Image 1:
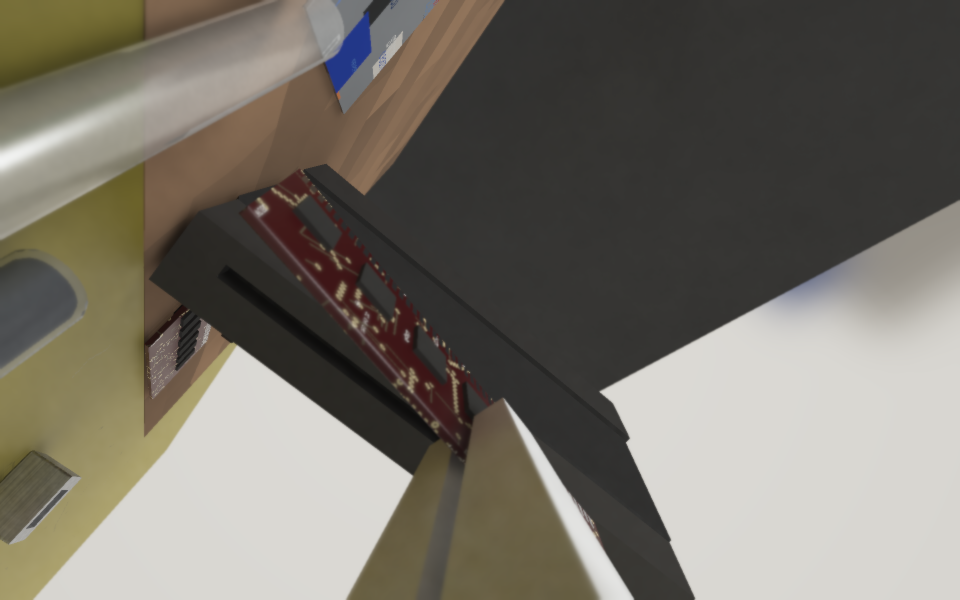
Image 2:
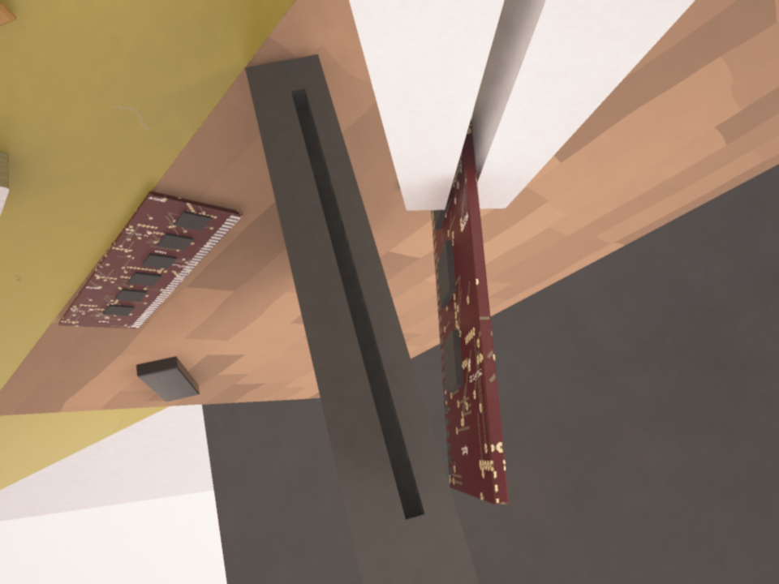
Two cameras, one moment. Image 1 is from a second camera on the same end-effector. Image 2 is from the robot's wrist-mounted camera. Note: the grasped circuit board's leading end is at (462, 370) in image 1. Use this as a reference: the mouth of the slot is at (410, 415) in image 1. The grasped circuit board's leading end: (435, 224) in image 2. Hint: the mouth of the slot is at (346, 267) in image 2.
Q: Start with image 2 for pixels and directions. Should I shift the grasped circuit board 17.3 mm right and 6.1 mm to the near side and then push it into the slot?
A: No. That move goes the wrong way. Tilt the grasped circuit board's rear end 5.9° to the far side, pivoting on its leading end. Twist it 13.2° counterclockwise, as seen from its rear end. Shift the grasped circuit board 17.3 mm left and 6.1 mm to the near side. Then guide it straight in.
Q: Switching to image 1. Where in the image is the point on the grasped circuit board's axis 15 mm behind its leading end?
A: (466, 409)
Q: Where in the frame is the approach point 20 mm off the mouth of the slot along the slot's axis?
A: (398, 464)
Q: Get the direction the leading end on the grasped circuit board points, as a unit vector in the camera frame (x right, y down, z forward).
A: [-0.07, -0.34, 0.94]
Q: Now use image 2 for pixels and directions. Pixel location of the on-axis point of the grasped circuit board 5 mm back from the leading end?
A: (439, 212)
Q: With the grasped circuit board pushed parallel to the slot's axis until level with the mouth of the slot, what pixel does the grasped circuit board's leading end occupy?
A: (431, 245)
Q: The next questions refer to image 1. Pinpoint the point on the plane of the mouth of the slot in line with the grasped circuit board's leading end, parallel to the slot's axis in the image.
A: (463, 354)
